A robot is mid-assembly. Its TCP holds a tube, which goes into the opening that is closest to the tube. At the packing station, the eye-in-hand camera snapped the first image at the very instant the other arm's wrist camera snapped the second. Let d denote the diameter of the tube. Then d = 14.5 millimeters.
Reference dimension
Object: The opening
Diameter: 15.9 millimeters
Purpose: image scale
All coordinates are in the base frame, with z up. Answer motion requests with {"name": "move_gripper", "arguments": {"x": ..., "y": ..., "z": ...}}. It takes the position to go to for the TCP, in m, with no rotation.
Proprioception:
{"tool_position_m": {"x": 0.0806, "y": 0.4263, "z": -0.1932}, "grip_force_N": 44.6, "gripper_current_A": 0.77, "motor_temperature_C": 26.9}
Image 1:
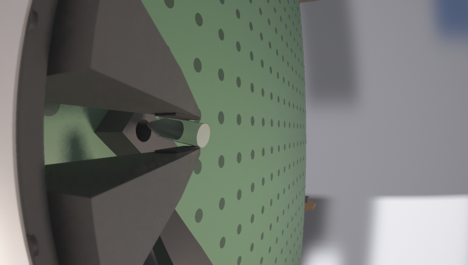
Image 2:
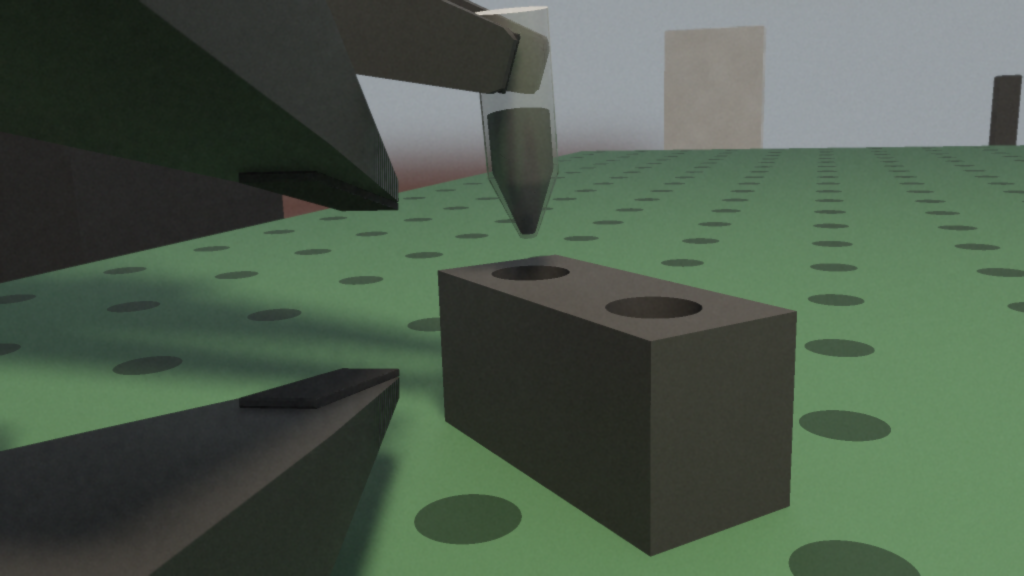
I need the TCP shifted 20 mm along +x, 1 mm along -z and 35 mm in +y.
{"name": "move_gripper", "arguments": {"x": 0.1006, "y": 0.4613, "z": -0.1942}}
